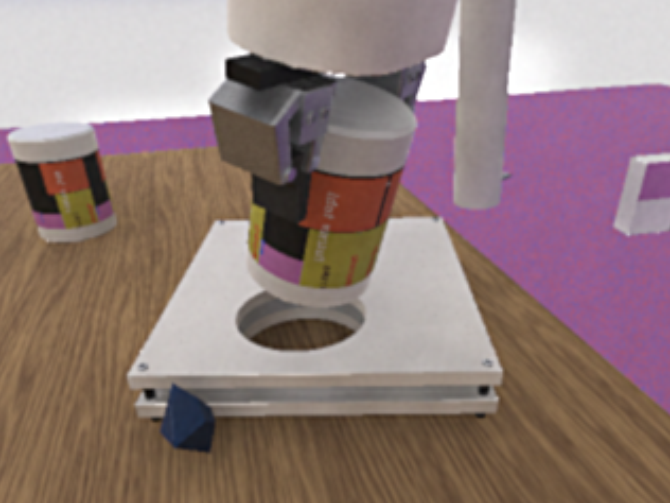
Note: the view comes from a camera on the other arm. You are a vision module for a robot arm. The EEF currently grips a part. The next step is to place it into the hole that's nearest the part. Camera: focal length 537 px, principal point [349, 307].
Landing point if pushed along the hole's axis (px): [311, 318]
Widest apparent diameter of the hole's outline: 130 px
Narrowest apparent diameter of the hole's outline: 68 px
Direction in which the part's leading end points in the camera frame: [-0.21, 0.75, 0.63]
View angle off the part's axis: 54°
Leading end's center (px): [308, 268]
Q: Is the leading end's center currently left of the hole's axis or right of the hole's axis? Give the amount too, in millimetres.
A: Right, 5 mm
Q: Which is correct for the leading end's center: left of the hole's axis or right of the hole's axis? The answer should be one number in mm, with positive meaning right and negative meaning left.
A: 5
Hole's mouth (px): [301, 313]
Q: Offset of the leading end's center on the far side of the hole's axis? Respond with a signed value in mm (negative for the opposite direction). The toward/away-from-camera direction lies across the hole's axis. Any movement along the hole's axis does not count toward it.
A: -5
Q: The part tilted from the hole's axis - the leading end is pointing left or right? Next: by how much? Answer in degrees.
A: Left, 12°
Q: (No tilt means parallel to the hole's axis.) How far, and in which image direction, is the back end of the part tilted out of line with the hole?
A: 12° to the right
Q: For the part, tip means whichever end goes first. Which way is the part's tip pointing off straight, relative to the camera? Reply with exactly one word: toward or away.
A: away
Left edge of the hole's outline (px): [235, 318]
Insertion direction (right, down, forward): [0.01, 0.86, 0.51]
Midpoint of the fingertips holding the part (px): [323, 184]
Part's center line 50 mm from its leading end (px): [327, 175]
